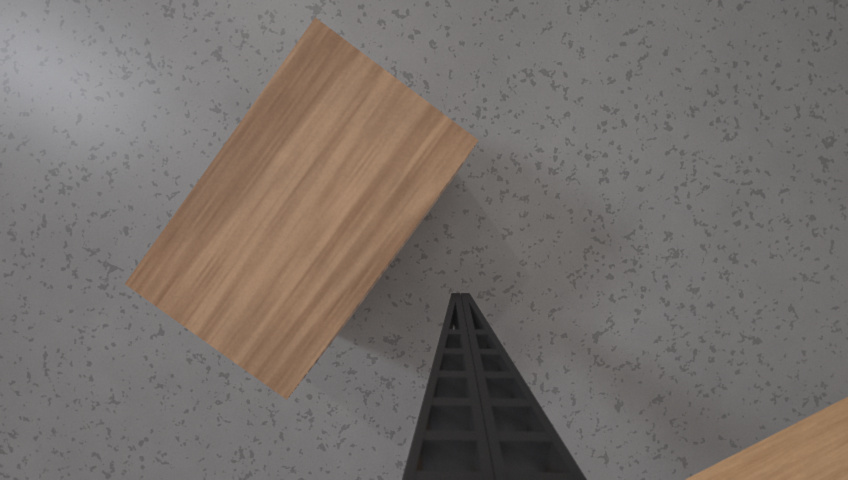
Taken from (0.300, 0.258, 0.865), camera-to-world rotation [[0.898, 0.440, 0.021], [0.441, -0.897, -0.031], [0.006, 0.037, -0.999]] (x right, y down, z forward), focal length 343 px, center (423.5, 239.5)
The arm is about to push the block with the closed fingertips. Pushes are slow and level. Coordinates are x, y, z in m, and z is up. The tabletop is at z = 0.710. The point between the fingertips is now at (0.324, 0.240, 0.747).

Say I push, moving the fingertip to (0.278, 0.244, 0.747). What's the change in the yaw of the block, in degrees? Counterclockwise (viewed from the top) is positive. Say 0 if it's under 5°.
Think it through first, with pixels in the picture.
The push goes from (459, 304) to (346, 235).
In the picture, it goes mostly left.
The center of mass is at (328, 215). Projected to the push's height, it's at (322, 215).
The push's line passes through the center of mass.
Pushing left, through the center of mass, slides it with almost no turn.
Answer: 0
